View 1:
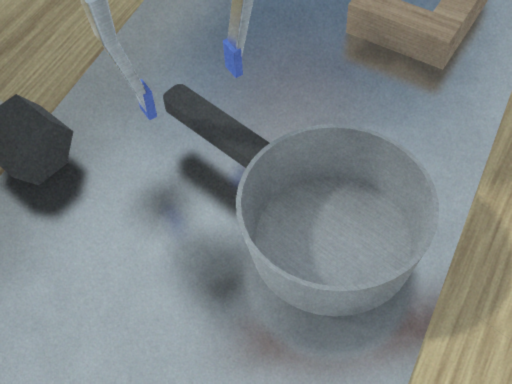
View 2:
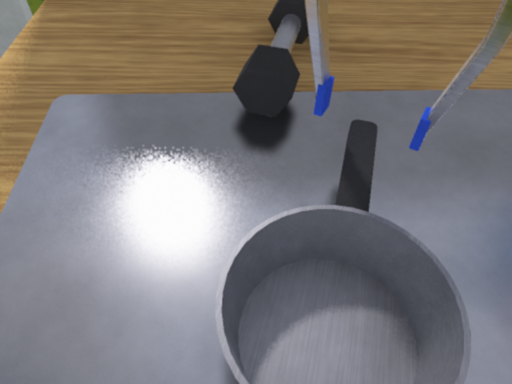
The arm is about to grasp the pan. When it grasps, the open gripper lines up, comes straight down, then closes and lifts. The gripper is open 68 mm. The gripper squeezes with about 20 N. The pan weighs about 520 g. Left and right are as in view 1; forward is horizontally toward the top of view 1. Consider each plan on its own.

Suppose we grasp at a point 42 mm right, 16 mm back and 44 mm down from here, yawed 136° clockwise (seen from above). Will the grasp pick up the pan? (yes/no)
no

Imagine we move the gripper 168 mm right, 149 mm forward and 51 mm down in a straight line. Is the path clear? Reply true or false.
false

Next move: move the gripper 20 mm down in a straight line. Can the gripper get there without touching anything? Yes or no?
Yes
